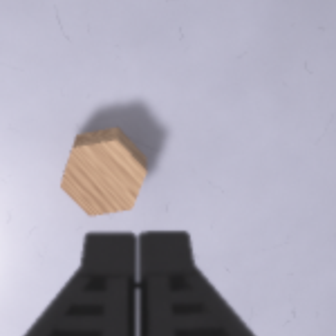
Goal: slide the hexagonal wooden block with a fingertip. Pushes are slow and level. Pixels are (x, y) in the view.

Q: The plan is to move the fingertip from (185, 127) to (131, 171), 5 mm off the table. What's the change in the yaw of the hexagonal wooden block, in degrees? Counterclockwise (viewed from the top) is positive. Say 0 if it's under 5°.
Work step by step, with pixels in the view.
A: In the view, it goes mostly left.
The center of mass is at (103, 171).
The push's line passes below the center of mass.
Pushing left, below the center of mass, turns it clockwise.
Answer: -34
